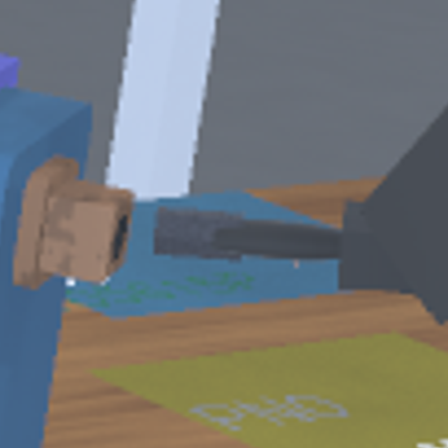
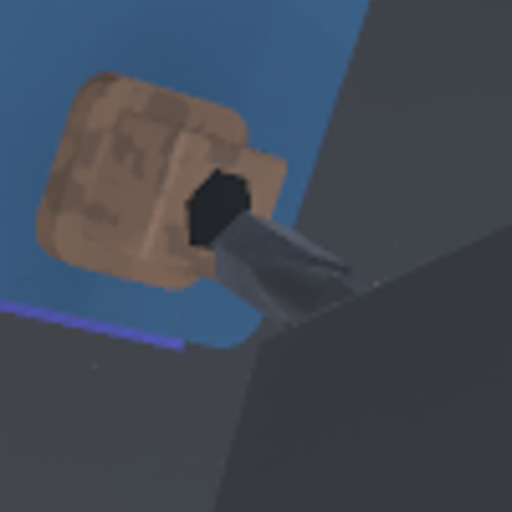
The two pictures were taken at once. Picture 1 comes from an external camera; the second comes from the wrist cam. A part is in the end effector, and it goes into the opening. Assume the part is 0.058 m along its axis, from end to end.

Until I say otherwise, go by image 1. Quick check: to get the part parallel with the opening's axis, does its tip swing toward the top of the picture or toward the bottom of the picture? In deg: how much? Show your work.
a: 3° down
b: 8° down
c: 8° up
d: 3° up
Tip at [155, 230]
20 mm back along its center line: [353, 245]
If it were straight, that would be at [346, 271]
The difference has a component of 27.0 px toward the top of the picture
At about 9.68 px/mm, that's 27.0 / 9.68 = 2.8 mm
Its rear end leans asin(2.8 / 20) = 8° that way, so its tip points toward the bottom of the picture
Answer: c
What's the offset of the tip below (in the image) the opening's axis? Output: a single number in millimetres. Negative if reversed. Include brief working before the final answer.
Tip at [155, 230], opening at [119, 237]
Gap along the axis ≈ 3.6 mm
Pushed straight in, it lands at [122, 223]
Its miss has a component of 14.8 px toward the top of the picture
Scale that way ≈ 9.51 px/mm
Offset = 14.8 / 9.51 = 1.6 mm
Answer: -1.6
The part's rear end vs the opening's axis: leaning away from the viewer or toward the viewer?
away
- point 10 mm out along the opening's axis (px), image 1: [213, 258]
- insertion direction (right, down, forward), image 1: [-0.89, -0.20, 0.42]
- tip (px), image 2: [246, 250]
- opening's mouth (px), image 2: [219, 211]
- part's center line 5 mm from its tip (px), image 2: [285, 276]
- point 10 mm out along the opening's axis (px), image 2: [325, 252]
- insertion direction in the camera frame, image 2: [-0.50, -0.29, 0.82]
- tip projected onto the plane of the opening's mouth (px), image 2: [210, 235]
